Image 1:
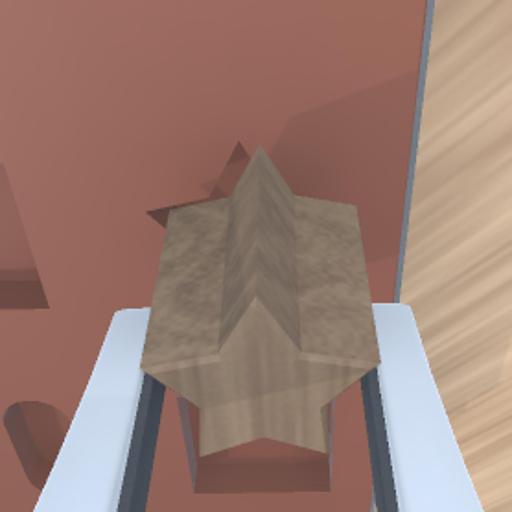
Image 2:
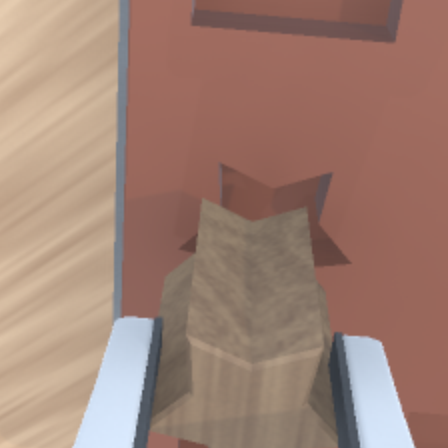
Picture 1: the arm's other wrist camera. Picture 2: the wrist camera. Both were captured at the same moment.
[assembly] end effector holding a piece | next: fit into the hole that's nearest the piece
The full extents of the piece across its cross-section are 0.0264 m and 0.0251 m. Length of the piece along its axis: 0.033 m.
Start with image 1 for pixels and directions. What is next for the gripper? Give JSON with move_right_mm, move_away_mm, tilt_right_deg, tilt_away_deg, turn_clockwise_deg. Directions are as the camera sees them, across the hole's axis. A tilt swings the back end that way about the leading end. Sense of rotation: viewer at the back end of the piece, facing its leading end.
{"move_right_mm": -2.7, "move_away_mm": 3.4, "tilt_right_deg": 0, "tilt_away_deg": -1, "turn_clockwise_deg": 0}
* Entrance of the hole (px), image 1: (245, 237)
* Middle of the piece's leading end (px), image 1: (263, 231)
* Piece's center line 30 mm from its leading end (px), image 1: (261, 377)
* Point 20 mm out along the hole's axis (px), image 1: (240, 320)
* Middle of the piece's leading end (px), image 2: (247, 259)
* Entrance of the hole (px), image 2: (267, 232)
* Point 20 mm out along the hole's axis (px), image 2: (270, 312)
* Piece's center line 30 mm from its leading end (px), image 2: (246, 396)
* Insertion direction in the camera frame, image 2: [0.04, -0.44, 0.90]
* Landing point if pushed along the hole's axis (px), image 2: (247, 247)
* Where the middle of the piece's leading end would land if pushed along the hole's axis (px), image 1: (264, 218)
